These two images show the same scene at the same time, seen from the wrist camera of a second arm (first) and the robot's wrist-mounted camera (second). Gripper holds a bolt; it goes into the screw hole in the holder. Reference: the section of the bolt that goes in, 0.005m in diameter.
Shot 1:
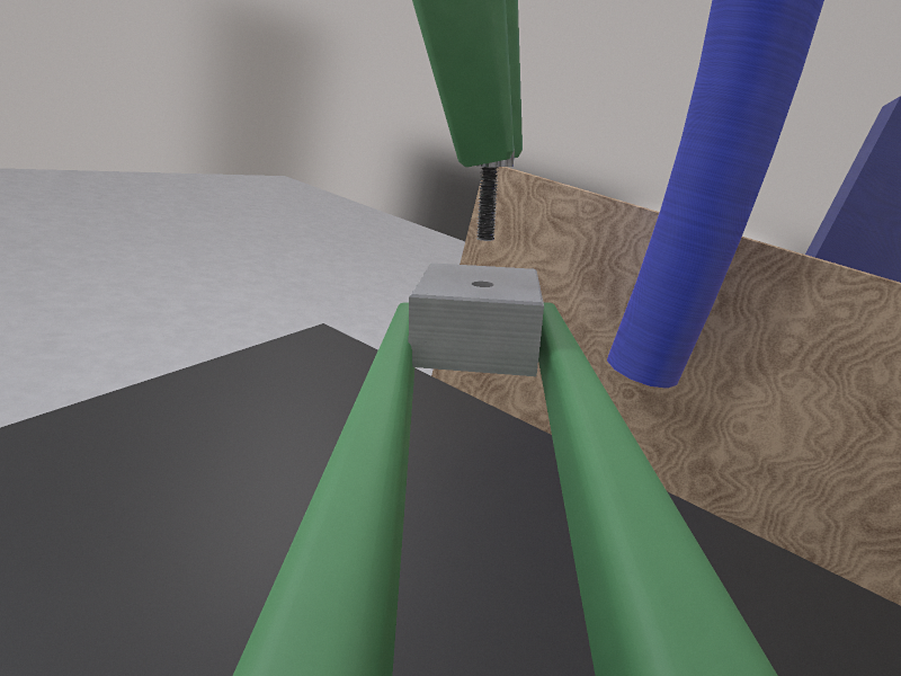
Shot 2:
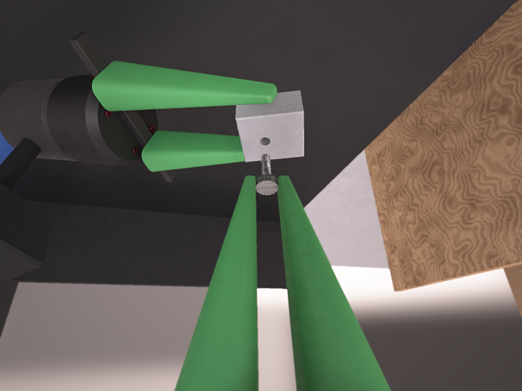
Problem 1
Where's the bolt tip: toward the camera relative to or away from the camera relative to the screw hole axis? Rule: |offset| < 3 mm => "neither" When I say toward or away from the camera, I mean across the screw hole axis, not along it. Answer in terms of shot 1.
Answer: neither
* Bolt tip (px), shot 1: [485, 239]
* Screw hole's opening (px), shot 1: [482, 284]
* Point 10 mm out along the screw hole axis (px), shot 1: [484, 248]
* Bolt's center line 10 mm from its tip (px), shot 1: [487, 200]
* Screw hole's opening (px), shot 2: [265, 141]
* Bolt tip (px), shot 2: [265, 156]
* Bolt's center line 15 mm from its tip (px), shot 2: [266, 176]
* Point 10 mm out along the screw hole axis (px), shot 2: [265, 153]
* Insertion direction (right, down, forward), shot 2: [-0.02, -0.79, 0.62]
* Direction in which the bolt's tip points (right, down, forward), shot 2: [-0.02, -0.79, 0.62]
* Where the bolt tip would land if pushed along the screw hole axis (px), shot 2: [265, 141]
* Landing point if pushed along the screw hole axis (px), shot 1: [482, 284]
